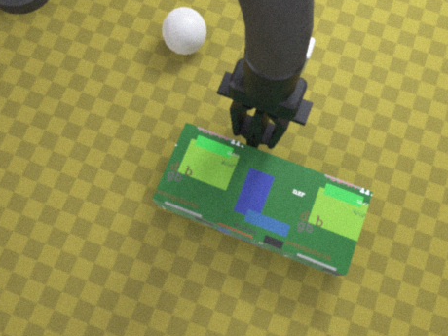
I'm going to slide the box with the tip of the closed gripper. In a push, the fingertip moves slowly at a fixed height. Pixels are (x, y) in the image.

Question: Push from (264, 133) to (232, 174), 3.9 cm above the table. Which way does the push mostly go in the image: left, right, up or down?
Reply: down

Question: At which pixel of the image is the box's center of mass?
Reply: (260, 199)

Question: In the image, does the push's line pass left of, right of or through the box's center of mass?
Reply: Left of it

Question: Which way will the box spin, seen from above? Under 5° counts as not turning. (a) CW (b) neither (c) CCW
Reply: c
